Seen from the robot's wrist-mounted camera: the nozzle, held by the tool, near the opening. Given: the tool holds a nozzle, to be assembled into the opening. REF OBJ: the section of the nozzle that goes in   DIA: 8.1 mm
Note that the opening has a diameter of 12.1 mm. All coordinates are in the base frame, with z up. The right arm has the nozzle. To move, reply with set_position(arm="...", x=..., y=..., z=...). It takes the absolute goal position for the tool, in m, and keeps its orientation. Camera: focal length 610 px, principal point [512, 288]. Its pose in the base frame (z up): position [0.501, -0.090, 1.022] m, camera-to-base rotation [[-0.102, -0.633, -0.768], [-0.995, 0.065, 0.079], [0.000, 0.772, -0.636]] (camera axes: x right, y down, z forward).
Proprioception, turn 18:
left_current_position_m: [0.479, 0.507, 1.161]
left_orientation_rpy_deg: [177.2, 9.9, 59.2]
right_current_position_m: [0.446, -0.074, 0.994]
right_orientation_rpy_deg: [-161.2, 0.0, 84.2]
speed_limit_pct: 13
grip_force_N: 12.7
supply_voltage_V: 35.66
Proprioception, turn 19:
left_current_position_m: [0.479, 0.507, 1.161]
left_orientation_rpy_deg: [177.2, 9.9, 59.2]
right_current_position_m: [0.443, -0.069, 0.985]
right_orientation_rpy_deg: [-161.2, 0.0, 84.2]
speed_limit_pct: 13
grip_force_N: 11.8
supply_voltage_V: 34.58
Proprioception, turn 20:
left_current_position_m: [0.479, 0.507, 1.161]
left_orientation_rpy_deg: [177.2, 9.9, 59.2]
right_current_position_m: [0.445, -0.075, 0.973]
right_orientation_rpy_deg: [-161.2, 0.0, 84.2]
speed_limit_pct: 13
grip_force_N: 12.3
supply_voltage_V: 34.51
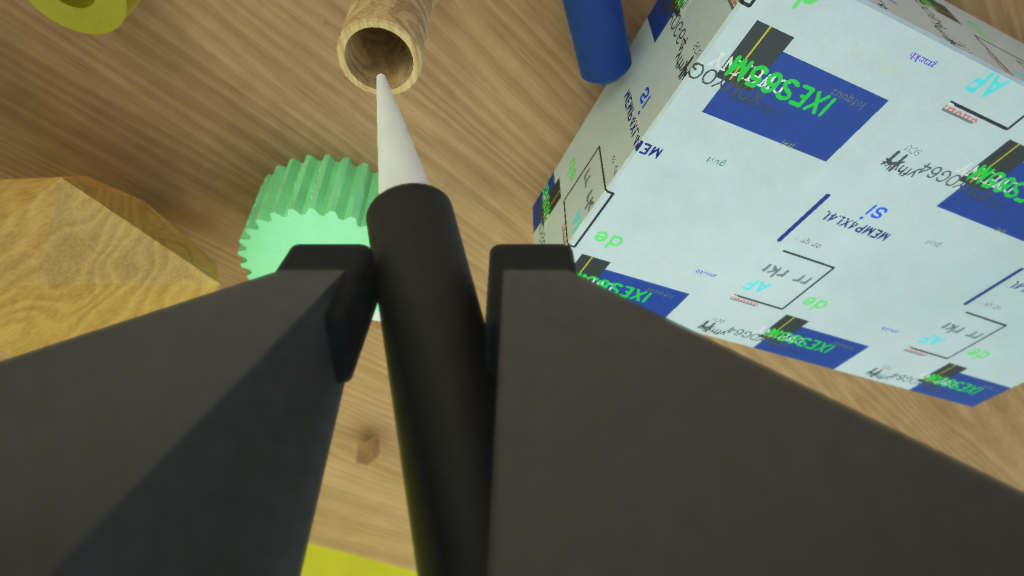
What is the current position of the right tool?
[0.445, -0.075, 0.973]

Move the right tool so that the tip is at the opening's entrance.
set_position(arm="right", x=0.445, y=-0.074, z=0.966)

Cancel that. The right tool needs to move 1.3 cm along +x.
set_position(arm="right", x=0.458, y=-0.075, z=0.973)
